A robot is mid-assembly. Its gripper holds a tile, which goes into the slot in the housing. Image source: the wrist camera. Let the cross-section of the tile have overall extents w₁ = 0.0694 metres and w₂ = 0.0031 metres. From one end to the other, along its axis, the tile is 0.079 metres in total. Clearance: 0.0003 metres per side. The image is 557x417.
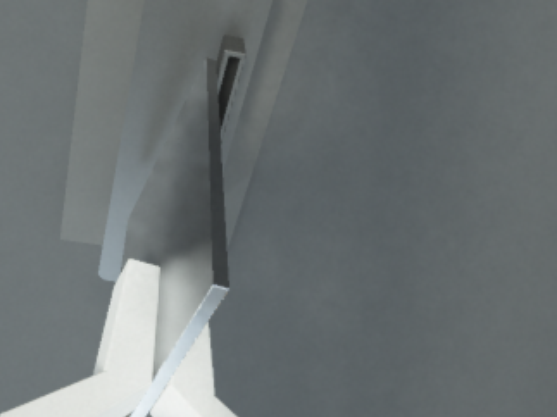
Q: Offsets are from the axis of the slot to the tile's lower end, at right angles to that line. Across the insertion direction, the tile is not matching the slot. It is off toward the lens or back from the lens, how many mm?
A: Toward the lens, 1.9 mm.
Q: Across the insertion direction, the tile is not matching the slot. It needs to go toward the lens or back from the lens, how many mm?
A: Back from the lens, 1.9 mm.
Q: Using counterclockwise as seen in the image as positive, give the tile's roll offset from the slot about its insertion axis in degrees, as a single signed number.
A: -11
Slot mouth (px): (209, 149)
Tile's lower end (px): (168, 146)
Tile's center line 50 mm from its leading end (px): (159, 276)
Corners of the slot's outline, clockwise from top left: (228, 55), (240, 57), (194, 228), (183, 226)
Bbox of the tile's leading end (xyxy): [127, 57, 216, 221]
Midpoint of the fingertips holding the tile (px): (159, 284)
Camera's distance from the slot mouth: 18.6 cm
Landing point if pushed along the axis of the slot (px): (168, 144)
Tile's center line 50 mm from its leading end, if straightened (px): (159, 276)
